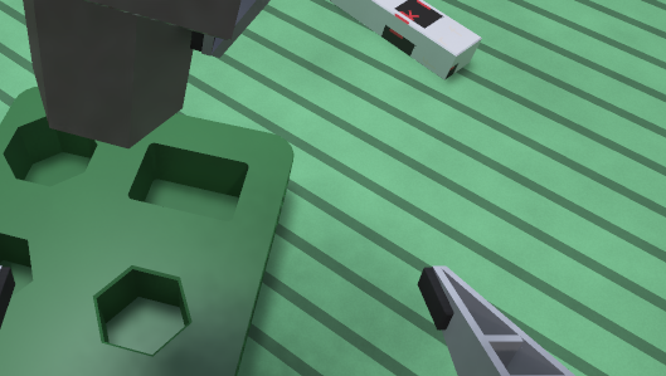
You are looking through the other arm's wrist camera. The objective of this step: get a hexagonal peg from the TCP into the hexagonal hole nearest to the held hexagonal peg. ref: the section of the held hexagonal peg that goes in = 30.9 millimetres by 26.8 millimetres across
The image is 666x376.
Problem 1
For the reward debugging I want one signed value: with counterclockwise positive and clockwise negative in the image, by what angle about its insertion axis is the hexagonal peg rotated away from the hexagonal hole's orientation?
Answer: 5°

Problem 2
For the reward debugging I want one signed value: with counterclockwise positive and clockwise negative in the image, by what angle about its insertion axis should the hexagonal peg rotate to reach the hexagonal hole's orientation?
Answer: -5°

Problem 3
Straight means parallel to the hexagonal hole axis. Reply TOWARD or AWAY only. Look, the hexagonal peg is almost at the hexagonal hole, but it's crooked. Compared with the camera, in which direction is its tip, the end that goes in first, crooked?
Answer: AWAY

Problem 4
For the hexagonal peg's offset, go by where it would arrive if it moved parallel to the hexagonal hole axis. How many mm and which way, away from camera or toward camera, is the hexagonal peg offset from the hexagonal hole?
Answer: 5 mm away from the camera.

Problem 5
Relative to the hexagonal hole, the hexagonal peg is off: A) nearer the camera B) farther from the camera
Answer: B

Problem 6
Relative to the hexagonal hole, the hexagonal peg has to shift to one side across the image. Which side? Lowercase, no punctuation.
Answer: left

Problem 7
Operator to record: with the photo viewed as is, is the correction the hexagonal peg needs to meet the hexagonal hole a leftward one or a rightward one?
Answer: Leftward

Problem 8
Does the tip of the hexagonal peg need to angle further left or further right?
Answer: Further right
